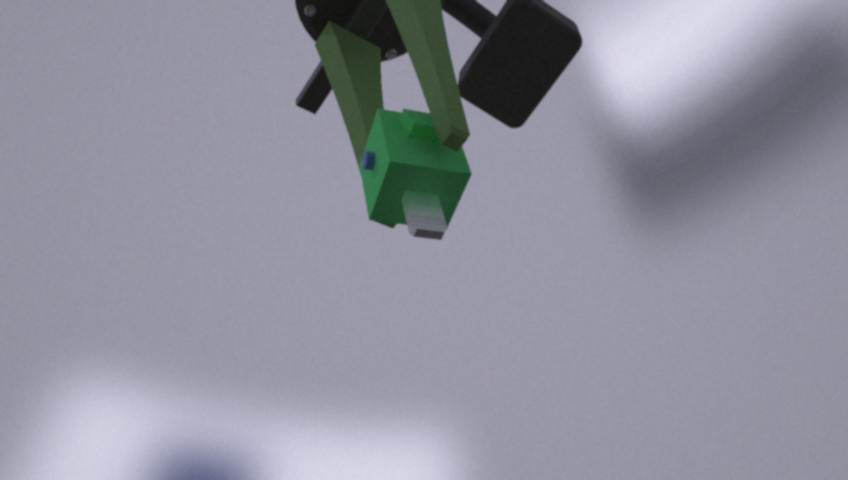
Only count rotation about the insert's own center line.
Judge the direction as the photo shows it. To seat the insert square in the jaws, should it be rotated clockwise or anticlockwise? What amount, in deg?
Clockwise, 17°
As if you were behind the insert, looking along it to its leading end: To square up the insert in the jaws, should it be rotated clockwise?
No
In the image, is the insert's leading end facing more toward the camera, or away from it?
Toward
